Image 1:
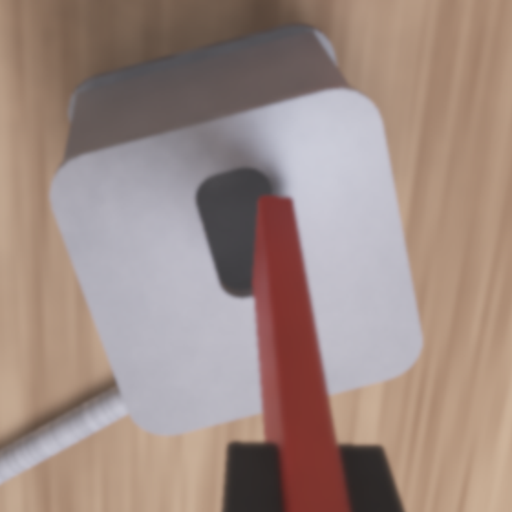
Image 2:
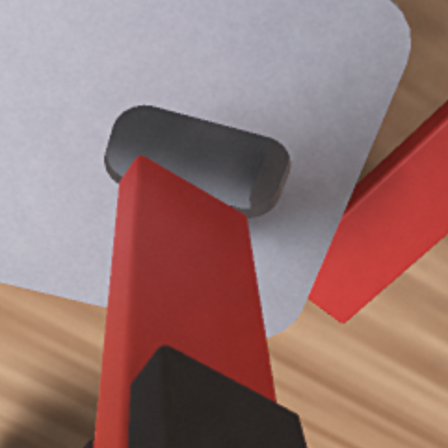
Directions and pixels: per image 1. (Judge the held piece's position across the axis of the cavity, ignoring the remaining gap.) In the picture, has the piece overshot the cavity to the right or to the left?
It has overshot to the right.
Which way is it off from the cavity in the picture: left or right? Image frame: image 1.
Right
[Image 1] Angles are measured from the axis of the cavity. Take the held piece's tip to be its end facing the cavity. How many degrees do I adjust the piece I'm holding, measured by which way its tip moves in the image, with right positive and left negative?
-4°
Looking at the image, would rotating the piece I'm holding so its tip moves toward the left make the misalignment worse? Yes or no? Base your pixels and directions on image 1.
No
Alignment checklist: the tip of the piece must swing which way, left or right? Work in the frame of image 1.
left
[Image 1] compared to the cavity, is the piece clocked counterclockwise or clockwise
clockwise
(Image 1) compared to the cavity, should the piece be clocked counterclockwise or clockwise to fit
counterclockwise
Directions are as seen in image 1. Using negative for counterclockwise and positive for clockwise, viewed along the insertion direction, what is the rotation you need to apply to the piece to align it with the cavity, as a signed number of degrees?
-17°
